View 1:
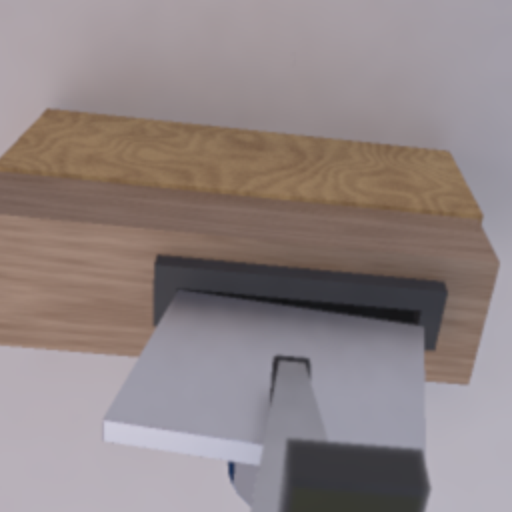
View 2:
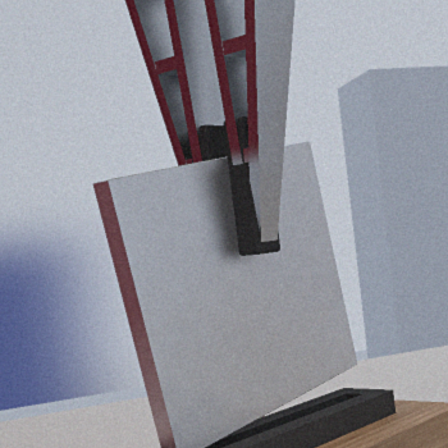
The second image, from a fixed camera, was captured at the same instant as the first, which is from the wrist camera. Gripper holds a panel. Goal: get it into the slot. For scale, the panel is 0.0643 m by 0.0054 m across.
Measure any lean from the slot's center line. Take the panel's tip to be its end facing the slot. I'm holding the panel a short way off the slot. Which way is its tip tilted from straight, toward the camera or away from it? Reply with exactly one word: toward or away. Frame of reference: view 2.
away
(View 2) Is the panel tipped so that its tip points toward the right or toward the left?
Its tip points toward the right.
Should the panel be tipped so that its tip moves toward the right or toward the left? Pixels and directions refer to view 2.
Its tip should move toward the left.
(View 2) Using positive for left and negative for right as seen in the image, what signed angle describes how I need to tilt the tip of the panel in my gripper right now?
6°
